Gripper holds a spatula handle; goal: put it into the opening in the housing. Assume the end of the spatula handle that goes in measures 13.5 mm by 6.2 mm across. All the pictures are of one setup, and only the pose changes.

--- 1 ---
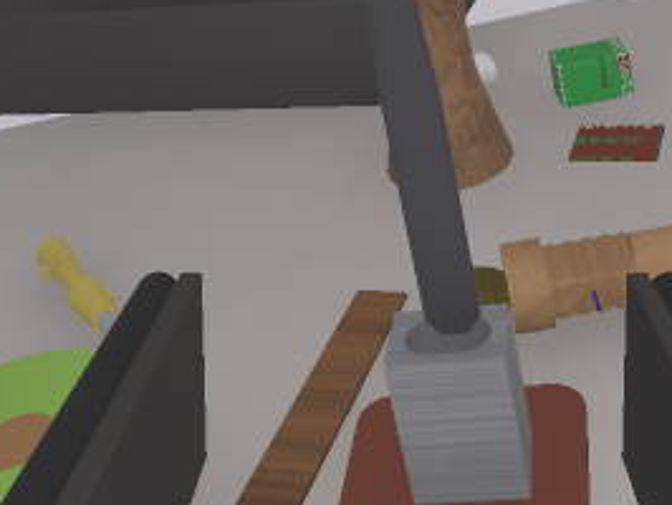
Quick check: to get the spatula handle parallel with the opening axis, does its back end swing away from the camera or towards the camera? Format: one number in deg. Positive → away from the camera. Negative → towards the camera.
0
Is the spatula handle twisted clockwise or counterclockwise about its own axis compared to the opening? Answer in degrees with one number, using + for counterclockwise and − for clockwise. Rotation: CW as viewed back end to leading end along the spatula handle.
0
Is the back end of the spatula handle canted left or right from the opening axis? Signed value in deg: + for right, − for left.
0
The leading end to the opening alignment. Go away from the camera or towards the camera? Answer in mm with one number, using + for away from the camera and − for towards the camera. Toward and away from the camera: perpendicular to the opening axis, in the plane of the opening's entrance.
-1.3

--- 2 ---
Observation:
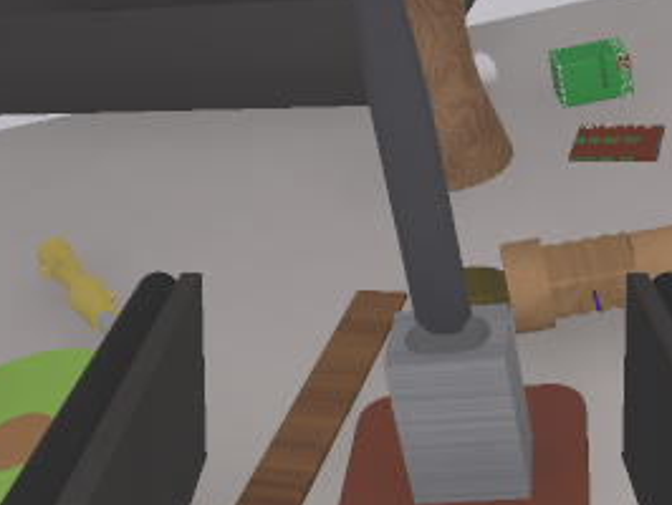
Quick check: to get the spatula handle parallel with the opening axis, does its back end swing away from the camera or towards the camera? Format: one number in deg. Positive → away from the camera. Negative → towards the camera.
0
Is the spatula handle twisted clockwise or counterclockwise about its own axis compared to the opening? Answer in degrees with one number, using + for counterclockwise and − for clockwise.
0
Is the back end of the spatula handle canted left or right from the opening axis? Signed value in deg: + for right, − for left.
0
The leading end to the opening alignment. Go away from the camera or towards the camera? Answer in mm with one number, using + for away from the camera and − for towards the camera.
0.0

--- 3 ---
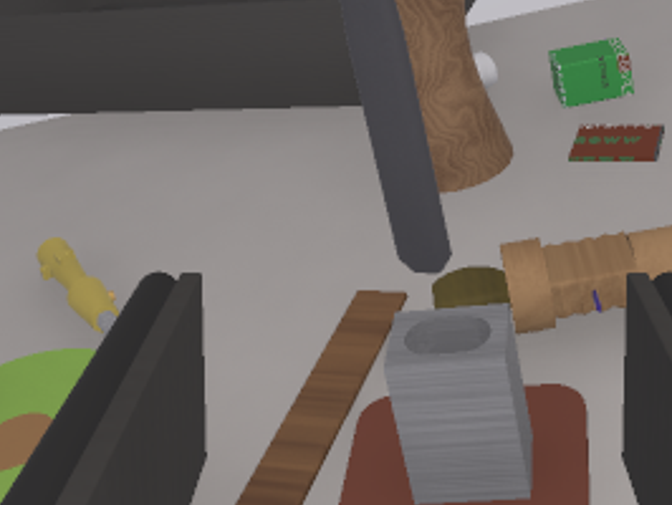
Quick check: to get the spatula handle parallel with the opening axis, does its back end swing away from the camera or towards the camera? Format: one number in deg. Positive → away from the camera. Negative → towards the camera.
0
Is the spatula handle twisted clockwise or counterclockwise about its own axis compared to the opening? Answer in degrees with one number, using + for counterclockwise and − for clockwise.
-15
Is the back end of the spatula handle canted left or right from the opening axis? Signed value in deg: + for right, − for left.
-1
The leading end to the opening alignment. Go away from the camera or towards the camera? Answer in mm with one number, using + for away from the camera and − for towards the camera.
-6.2

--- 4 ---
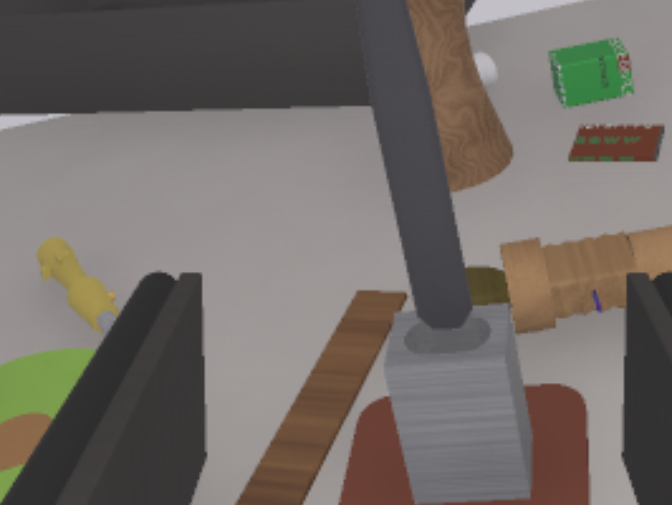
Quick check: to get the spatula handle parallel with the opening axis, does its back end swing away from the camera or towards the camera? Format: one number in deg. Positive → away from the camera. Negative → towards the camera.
0
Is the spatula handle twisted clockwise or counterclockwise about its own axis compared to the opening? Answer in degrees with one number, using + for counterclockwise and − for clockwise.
0
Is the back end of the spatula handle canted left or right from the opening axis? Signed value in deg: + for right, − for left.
0
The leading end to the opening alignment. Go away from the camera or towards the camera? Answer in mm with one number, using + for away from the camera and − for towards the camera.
-2.4

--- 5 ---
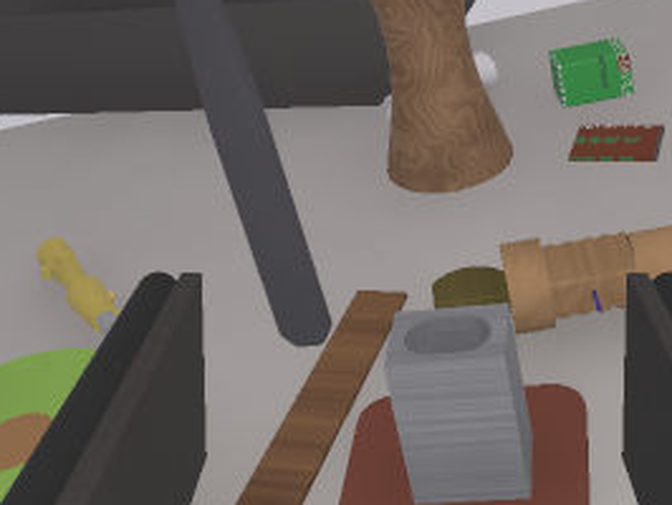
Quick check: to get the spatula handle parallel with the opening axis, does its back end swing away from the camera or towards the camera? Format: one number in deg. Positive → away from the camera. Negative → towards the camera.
-1
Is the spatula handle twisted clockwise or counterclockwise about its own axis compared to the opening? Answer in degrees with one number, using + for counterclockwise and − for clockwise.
-4
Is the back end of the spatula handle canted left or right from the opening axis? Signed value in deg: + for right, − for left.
-3
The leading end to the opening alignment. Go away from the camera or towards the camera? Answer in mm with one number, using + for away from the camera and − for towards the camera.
-9.2

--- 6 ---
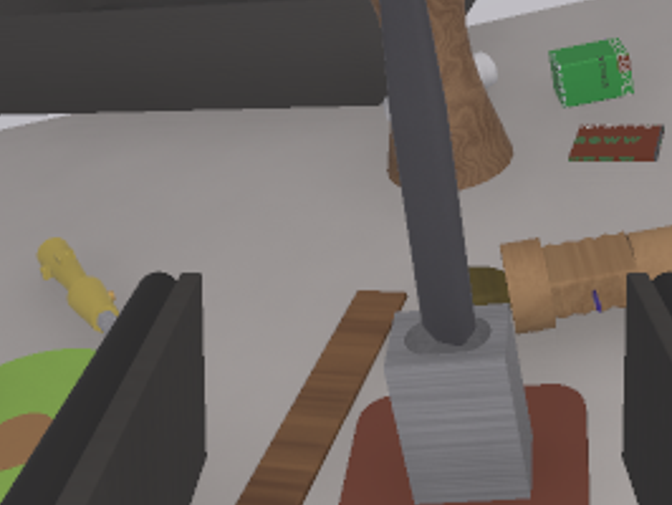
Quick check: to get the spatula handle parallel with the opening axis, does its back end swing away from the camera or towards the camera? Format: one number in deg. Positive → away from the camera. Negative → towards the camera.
-1
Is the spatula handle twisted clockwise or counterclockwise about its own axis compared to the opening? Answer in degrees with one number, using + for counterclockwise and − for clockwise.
-21
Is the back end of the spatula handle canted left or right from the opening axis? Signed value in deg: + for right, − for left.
3
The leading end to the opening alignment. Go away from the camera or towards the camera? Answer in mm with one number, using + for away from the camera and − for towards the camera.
2.1

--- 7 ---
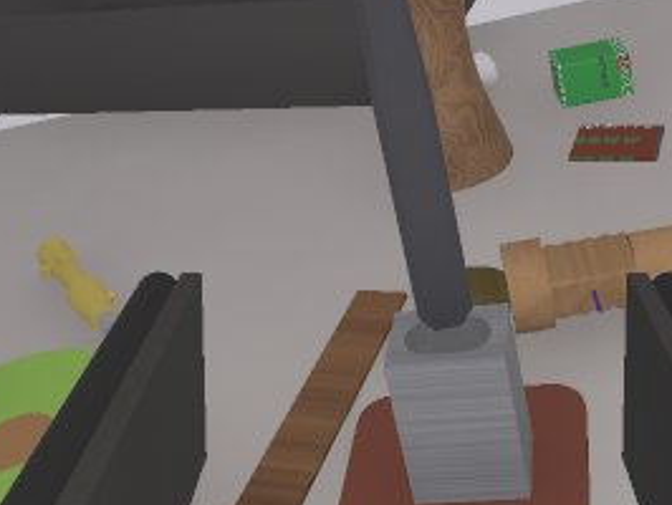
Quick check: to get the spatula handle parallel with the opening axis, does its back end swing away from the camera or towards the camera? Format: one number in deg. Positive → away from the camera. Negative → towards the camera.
0
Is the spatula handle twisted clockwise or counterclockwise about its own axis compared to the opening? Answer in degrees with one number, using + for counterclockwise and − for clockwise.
12
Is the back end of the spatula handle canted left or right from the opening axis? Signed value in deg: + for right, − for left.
0
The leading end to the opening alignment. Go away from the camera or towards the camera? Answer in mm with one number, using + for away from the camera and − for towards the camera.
-4.1

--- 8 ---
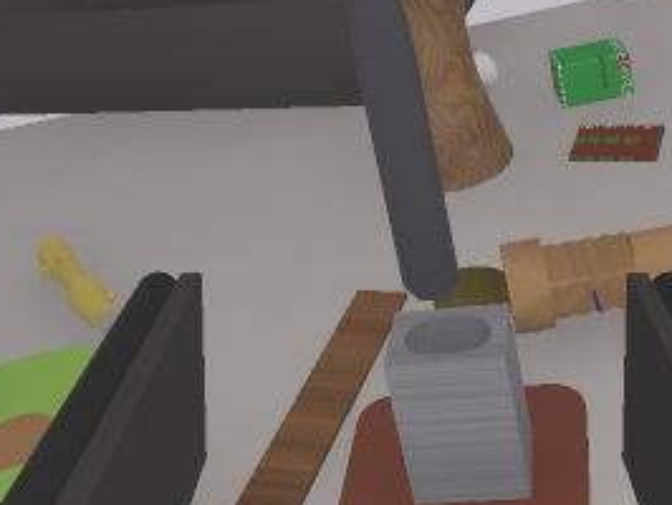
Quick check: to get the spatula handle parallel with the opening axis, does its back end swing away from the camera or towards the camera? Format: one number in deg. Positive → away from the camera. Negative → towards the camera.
0
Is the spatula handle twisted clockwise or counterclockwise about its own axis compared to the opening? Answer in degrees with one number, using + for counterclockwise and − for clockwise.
0
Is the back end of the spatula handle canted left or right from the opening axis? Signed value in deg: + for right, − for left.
0
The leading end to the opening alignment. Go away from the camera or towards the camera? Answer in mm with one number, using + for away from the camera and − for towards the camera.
-1.3
